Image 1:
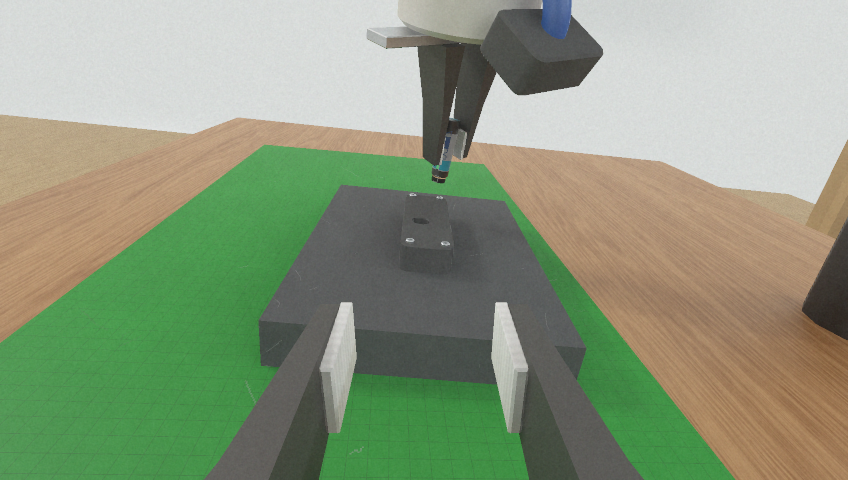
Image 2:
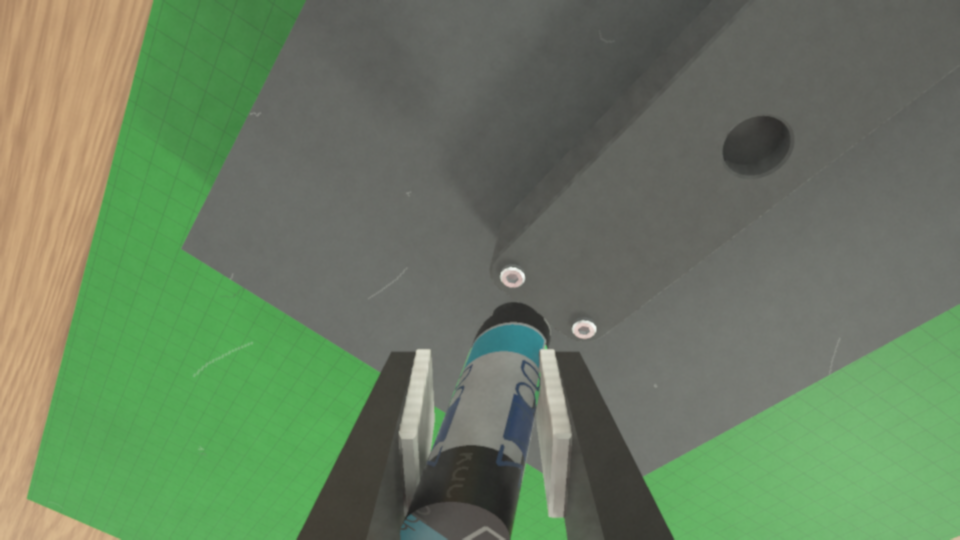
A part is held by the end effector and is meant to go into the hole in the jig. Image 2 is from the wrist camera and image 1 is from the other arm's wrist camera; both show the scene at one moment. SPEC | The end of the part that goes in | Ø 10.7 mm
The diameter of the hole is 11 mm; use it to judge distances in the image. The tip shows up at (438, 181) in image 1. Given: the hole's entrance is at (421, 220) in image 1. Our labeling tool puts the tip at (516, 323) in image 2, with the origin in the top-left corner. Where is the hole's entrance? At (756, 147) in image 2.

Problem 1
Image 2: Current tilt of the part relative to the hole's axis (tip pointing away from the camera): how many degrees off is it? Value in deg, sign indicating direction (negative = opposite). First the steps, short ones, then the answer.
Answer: Tip at (516, 323)
30 mm back along its center line: (482, 440)
If it were straight, that would be at (498, 450)
The difference has a component of 10.0 px towards the camera
At about 4.62 px/mm, that's 10.0 / 4.62 = 2.2 mm
Its tail end leans asin(2.2 / 30) = 4° that way, so its tip points away from the camera
=> 4

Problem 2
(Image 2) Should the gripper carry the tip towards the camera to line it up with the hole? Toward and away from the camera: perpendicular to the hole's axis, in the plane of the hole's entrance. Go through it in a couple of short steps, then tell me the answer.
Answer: Image 2: tip at (516, 323), hole at (756, 147)
Image 1: tip at (438, 181), hole at (421, 220)
Let g be the gap along the axis, d the offset away from image 2's camera, and s the offset to the right in image 2
s ≈ -46.6 mm
In image 2 it looks 4.3 mm out along the axis: 0.46 g + 0.79 d + 0.41 s = 4.3
In image 1 it looks 31.1 mm out along the axis: 0.93 g + 0.21 d - 0.29 s = 31.1
Solving: g = 14.1 mm, d = 21.4 mm
=> yes

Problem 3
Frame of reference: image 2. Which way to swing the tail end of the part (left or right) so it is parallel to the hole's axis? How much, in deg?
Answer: right, 4°
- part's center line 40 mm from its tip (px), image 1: (449, 128)
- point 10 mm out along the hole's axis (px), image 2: (773, 171)
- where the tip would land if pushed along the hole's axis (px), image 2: (523, 281)
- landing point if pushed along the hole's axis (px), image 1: (435, 198)

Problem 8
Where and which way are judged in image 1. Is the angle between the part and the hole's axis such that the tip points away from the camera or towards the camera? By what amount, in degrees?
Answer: towards, 1°
